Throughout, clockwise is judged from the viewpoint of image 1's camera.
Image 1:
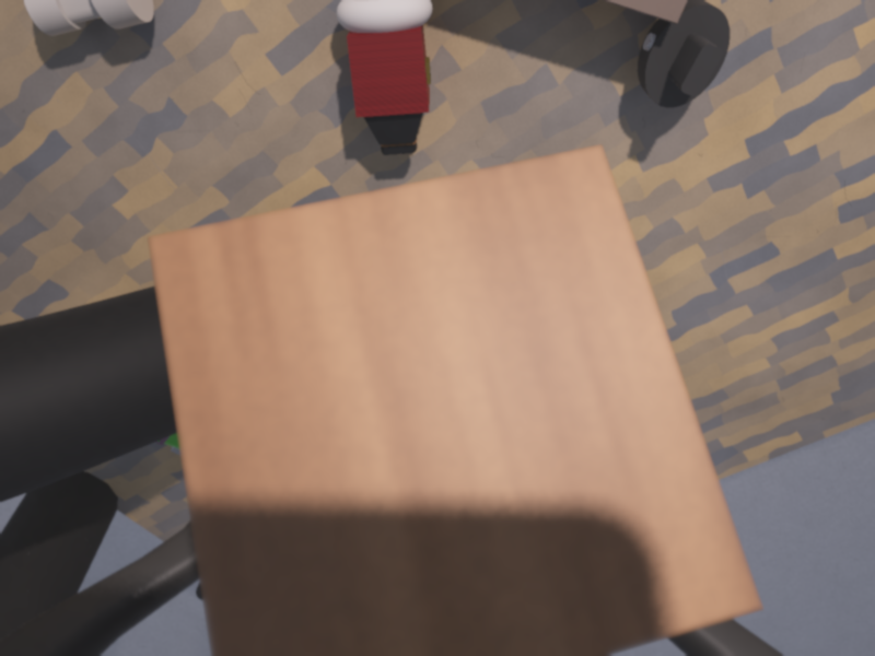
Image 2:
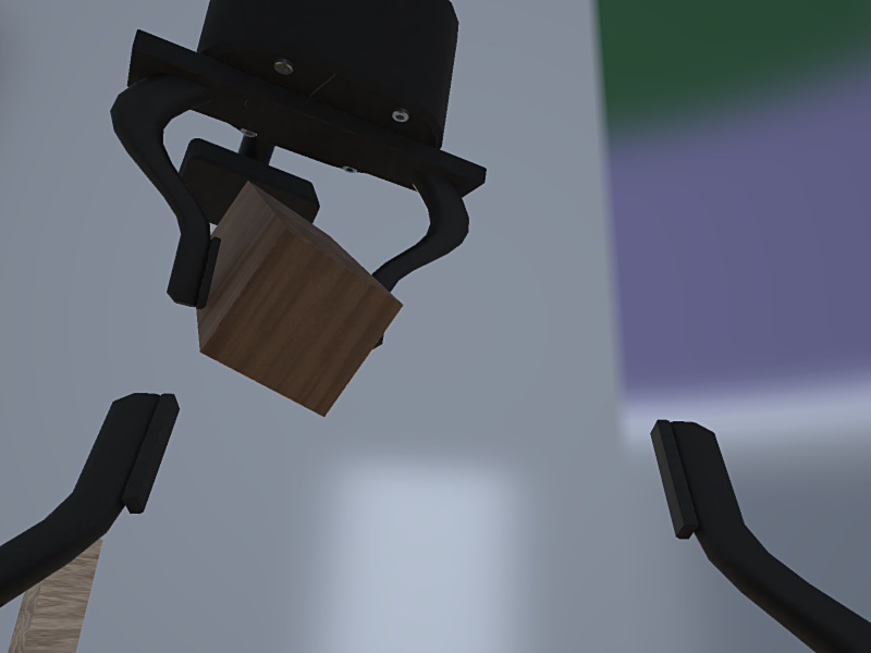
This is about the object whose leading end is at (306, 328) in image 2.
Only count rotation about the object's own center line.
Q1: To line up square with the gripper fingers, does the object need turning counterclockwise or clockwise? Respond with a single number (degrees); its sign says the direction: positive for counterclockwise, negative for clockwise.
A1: -17
